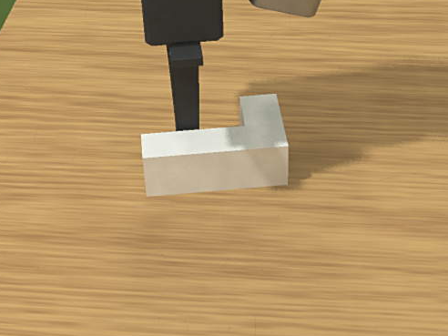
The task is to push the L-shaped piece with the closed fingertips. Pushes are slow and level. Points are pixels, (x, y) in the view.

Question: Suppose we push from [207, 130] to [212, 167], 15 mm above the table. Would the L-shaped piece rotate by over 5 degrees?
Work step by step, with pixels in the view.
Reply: In the view, it goes mostly down.
The center of mass is at [227, 151].
The push's line passes left of the center of mass.
Pushing down, left of the center of mass, turns it counterclockwise.
Answer: Yes
